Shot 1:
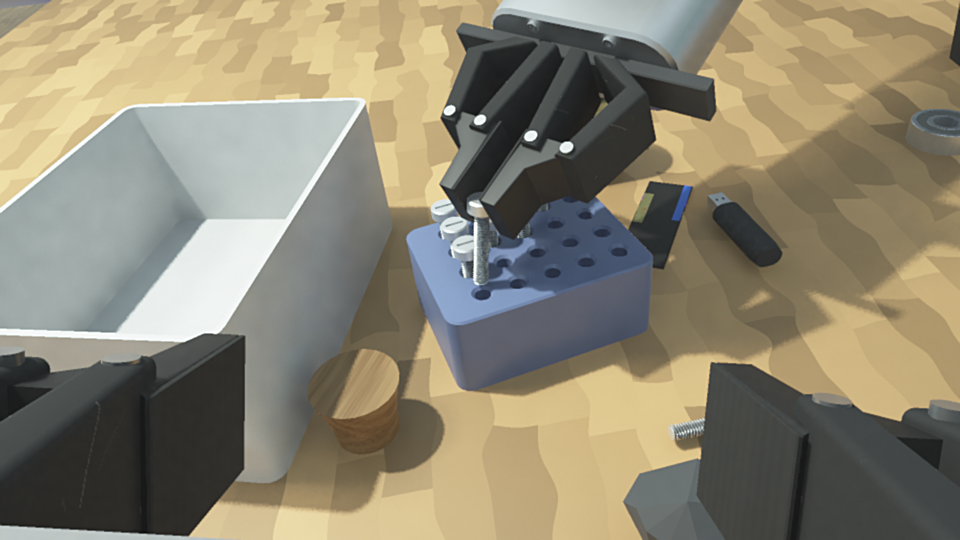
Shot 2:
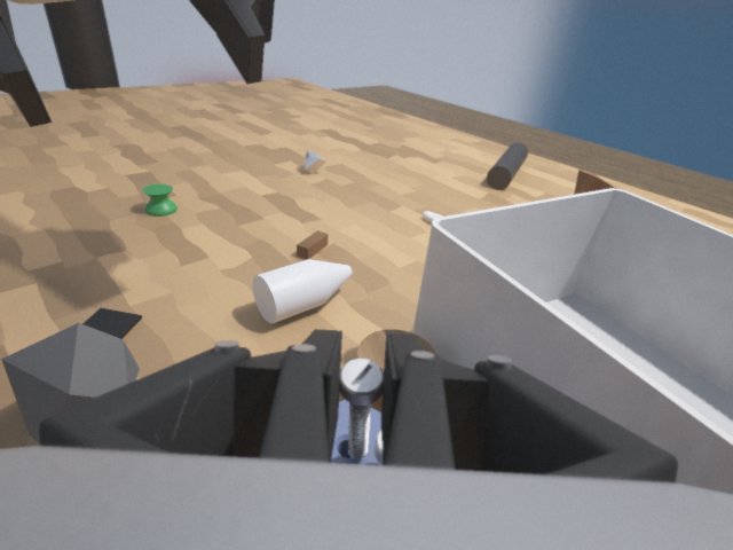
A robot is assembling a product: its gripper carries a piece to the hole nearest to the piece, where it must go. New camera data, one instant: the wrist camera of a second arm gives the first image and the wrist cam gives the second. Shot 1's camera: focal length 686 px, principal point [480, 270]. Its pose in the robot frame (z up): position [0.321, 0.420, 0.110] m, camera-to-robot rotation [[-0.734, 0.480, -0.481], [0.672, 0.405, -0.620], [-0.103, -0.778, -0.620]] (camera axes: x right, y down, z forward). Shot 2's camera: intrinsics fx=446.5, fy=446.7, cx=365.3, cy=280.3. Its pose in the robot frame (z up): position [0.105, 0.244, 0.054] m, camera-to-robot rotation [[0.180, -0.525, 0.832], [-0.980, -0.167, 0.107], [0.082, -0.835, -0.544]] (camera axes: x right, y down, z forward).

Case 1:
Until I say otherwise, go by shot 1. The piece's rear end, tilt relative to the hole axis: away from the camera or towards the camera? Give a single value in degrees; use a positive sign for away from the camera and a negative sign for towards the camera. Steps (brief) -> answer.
If it were straight, the piece would be seen about 51° from end-on
It's seen about 55° from end-on
Its rear end leans 55 - 51 = 4° away from the camera, so its tip points towards the camera
Final answer: 4
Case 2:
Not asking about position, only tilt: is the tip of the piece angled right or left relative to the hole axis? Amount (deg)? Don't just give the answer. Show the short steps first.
Tip at [480, 281]
30 mm back along its center line: [482, 215]
If it were straight, that would be at [472, 219]
The difference has a component of 9.7 px right
At about 2.67 px/mm, that's 9.7 / 2.67 = 3.6 mm
Its rear end leans asin(3.6 / 30) = 7° that way, so its tip points left
Final answer: left, 7°
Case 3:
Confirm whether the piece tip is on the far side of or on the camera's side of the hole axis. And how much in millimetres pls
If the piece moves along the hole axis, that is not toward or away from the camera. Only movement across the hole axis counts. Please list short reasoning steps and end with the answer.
Shot 1: tip at [480, 281], hole at [482, 292]
Shot 2: tip at [357, 450], hole at [348, 446]
Let g be the gap along the axis, d the offset away from shot 1's camera, and s the offset to the right in shot 1
s ≈ 0.0 mm
In shot 1 it looks 4.6 mm out along the axis: 0.76 g + 0.65 d = 4.6
In shot 2 it looks -0.9 mm out along the axis: 0.6 g - 0.57 d - 0.56 s = -0.9
Solving: g = 2.5 mm, d = 4.2 mm
Final answer: far side, 4.2 mm
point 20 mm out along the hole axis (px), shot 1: [477, 252]
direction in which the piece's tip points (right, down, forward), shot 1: [-0.01, 0.83, 0.55]
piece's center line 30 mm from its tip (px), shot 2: [360, 392]
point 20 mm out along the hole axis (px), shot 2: [352, 402]
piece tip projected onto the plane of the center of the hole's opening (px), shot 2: [357, 455]
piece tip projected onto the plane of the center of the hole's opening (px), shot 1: [481, 286]
